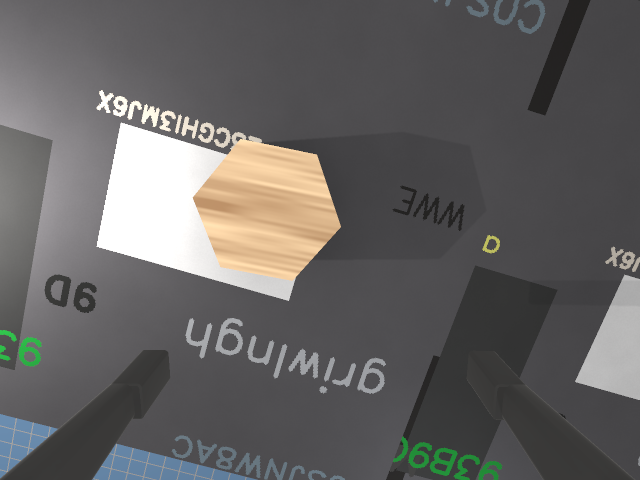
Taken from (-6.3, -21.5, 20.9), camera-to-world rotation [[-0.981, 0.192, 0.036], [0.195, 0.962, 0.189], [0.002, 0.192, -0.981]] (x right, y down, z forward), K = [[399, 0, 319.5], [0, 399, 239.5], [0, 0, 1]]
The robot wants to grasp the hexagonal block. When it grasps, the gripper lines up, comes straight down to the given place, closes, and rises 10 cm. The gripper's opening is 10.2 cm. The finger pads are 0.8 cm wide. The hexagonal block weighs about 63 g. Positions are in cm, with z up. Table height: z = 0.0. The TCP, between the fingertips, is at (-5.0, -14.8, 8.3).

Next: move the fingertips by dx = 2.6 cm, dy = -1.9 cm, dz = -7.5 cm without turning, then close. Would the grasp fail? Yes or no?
Yes

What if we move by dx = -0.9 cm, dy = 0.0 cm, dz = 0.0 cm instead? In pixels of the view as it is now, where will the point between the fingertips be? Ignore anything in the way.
(344, 360)

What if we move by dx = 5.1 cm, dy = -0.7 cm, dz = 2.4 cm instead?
(140, 416)

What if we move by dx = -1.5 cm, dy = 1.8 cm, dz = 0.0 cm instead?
(369, 403)

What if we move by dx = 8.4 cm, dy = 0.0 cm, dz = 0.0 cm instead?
(82, 408)
